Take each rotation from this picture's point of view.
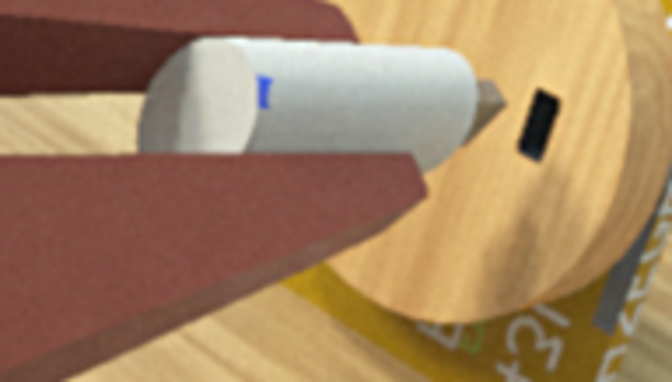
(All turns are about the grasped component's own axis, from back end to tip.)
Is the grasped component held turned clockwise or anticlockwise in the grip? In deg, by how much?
Anticlockwise, 6°

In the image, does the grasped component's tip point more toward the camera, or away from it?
Away
